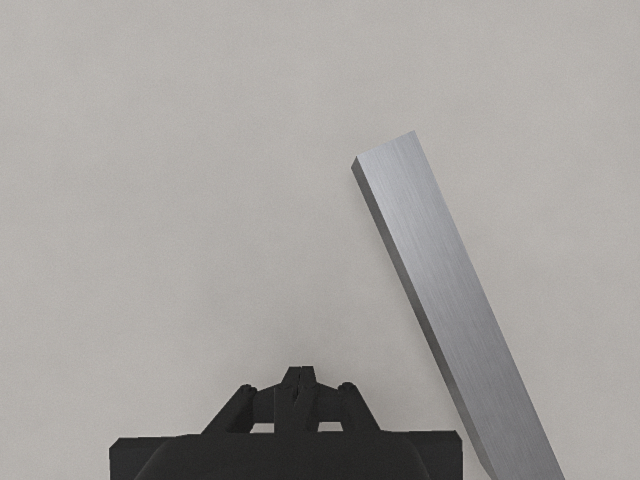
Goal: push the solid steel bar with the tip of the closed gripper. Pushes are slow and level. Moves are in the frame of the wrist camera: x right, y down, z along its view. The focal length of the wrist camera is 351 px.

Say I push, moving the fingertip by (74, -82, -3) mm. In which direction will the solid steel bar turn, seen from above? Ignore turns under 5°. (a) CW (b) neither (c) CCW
a
